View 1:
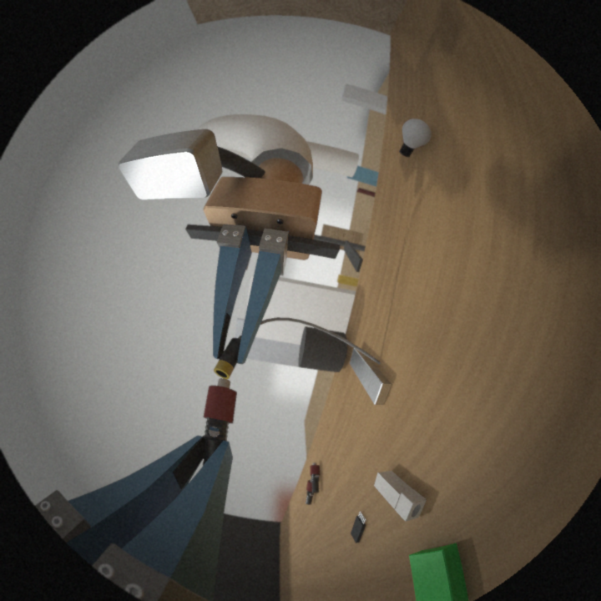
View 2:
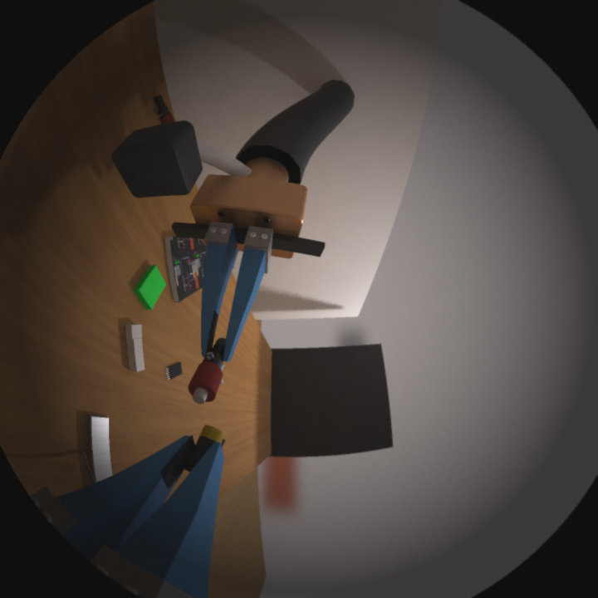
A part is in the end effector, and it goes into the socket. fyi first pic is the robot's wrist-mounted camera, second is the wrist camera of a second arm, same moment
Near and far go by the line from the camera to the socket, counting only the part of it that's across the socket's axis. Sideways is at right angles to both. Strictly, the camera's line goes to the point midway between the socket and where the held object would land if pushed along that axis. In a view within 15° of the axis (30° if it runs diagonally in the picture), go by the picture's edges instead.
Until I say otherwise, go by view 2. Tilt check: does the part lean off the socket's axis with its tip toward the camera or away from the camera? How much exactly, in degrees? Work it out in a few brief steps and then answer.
Tip at (198, 399)
50 mm back along its center line: (221, 347)
If it were straight, that would be at (233, 338)
The difference has a component of 11.7 px away from the camera
At about 0.88 px/mm, that's 11.7 / 0.88 = 13.3 mm
Its back end leans asin(13.3 / 50) = 15° that way, so its tip points toward the camera
Answer: Toward, 15°
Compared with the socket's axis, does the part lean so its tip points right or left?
Right
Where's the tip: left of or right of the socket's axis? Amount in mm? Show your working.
Tip at (198, 399), socket at (214, 430)
Gap along the axis ≈ 9.2 mm
Pushed straight in, it lands at (190, 414)
Its miss has a component of 28.1 px left
Scale that way ≈ 1.96 px/mm
Offset = 28.1 / 1.96 = 14.3 mm
Answer: Left, 14.3 mm
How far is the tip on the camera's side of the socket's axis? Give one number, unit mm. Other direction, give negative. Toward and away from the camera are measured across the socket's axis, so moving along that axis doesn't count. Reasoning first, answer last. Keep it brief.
View 2: tip at (198, 399), socket at (214, 430)
View 1: tip at (224, 380), socket at (221, 373)
Let g be the gap along the axis, d the offset away from view 2's camera, and s the offset to the right in view 2
s ≈ -14.4 mm
In view 2 it looks 10.9 mm out along the axis: 0.97 g - 0.26 d - 0.02 s = 10.9
In view 1 it looks 3.3 mm across the axis (right is positive): 0.79 d - 0.61 s = 3.3
Solving: g = 9.1 mm, d = -6.9 mm
Answer: 6.9
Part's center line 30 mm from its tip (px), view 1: (216, 432)
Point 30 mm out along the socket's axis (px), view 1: (201, 413)
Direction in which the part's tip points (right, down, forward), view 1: [0.01, -0.77, 0.63]
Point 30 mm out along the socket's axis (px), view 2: (233, 387)
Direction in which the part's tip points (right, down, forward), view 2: [0.08, 0.38, -0.92]
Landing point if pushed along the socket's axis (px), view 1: (231, 367)
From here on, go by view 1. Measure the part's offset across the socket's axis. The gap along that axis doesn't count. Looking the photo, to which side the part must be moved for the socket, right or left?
Left
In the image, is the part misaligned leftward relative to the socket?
No
